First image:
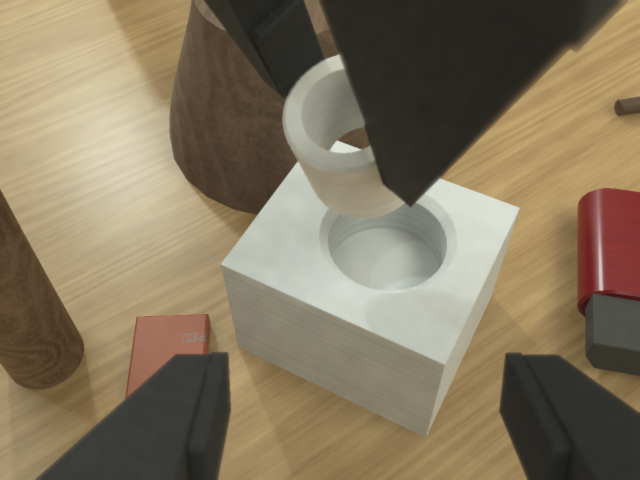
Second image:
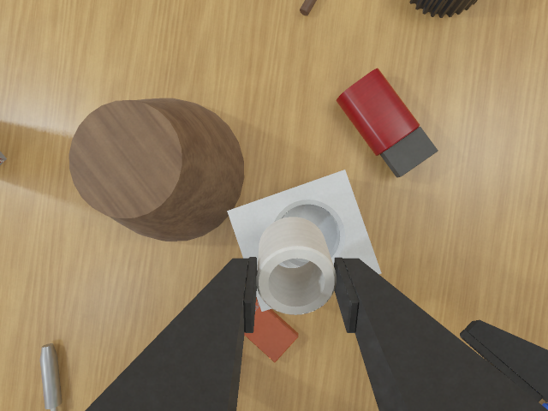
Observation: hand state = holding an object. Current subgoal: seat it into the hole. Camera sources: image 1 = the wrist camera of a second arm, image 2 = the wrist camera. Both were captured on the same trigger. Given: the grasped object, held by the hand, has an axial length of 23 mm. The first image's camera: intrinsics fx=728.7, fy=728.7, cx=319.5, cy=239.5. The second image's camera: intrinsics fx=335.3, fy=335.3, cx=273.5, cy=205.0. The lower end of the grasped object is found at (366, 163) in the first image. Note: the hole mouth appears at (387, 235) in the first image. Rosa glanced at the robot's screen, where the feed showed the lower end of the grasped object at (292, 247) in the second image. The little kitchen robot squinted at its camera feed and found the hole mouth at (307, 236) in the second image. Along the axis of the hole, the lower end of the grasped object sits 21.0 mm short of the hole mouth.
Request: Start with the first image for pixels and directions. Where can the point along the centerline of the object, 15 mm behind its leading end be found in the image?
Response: (354, 130)

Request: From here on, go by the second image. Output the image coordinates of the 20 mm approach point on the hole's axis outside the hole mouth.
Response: (308, 241)

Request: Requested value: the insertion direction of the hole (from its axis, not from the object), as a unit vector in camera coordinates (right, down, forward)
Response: [0.09, -0.01, 1.00]

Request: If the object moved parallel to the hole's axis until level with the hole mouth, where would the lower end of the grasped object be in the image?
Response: (293, 241)

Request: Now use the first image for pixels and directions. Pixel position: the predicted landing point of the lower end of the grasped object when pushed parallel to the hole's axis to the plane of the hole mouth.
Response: (362, 225)

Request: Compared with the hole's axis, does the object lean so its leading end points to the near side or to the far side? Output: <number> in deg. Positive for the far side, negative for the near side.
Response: +18.7

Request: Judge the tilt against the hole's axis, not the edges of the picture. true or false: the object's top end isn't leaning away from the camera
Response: true

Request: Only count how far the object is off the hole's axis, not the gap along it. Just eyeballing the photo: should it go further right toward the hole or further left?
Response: It should go further right.

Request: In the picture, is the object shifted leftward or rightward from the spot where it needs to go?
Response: It's shifted leftward.

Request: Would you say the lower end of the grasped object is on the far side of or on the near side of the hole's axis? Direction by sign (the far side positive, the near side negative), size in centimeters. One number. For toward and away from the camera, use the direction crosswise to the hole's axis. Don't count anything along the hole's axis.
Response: +0.2

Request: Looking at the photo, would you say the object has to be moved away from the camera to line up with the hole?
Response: No

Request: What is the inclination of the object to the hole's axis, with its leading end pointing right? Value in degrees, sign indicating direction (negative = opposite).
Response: +9.1

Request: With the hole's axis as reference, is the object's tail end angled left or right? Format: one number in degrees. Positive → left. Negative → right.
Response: +9.1

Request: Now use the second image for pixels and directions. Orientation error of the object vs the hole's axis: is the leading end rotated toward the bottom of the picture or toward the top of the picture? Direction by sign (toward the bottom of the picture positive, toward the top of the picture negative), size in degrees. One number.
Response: -20.0

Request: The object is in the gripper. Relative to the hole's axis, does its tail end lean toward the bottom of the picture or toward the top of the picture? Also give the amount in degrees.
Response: 20.0° down
